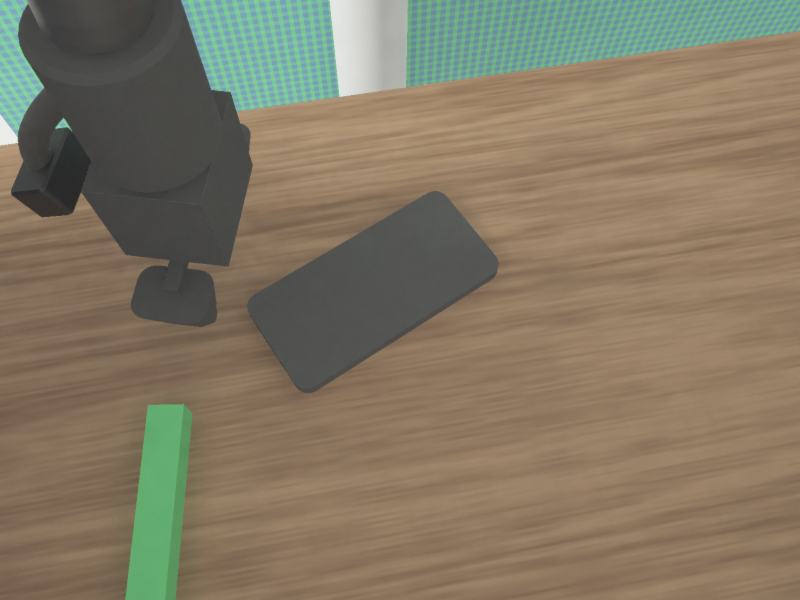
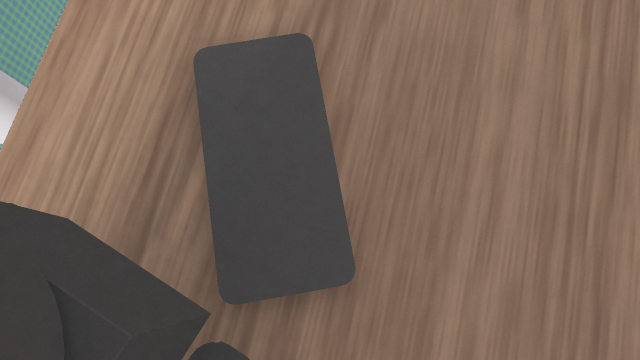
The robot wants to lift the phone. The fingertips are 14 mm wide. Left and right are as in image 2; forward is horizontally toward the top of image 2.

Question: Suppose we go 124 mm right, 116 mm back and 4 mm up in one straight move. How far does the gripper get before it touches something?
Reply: About 54 mm
